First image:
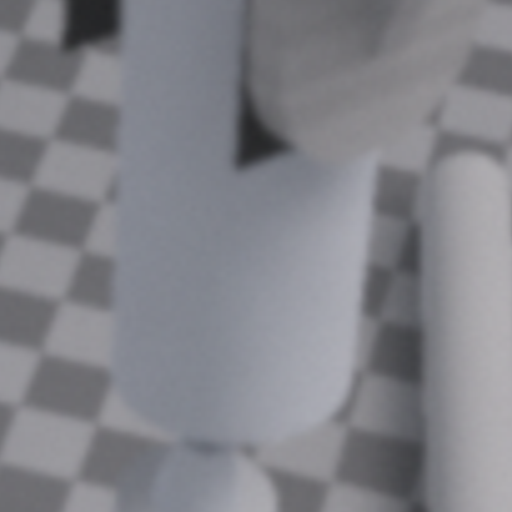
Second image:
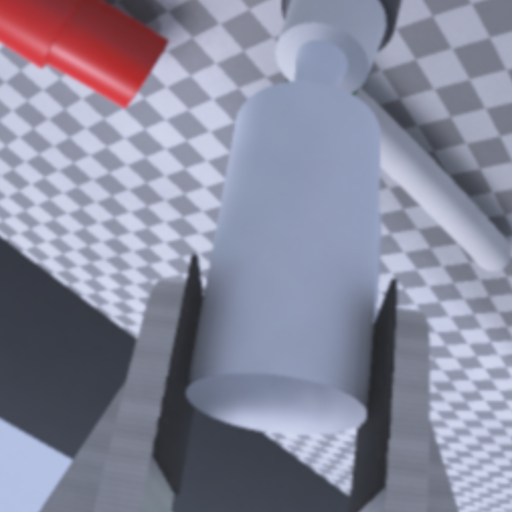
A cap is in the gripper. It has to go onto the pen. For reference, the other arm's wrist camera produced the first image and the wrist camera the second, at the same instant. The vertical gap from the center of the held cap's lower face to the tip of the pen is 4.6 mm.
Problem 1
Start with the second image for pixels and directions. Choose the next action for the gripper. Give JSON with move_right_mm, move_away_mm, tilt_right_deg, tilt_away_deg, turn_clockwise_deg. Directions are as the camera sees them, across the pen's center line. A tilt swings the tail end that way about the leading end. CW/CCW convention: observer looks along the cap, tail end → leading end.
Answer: {"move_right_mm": -1.4, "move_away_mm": -2.3, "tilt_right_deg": -9, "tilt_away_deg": -1, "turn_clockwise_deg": 0}
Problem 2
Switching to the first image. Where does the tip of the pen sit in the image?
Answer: (207, 433)
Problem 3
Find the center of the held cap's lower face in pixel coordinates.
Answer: (230, 374)
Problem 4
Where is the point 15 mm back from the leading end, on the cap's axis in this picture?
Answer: (242, 216)
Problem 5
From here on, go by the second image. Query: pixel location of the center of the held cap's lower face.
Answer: (308, 131)
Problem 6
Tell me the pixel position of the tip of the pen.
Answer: (309, 95)
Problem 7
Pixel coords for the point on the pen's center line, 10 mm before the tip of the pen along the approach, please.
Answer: (292, 144)
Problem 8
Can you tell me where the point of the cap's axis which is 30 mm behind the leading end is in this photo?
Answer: (286, 327)
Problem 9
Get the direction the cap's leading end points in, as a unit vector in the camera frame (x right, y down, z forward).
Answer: [0.16, -0.92, 0.36]
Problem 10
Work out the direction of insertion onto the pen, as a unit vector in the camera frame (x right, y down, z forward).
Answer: [0.32, -0.87, 0.37]
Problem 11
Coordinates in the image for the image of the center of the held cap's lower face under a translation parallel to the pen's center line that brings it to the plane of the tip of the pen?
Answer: (315, 109)
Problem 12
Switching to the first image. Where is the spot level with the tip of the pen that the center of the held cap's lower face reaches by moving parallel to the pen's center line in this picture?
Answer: (223, 414)
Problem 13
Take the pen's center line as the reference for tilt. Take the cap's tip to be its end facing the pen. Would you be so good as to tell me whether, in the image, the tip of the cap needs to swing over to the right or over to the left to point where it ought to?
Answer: It needs to swing 5° over to the left.
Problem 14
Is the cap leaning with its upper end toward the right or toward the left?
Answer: Its upper end is leaning toward the left.
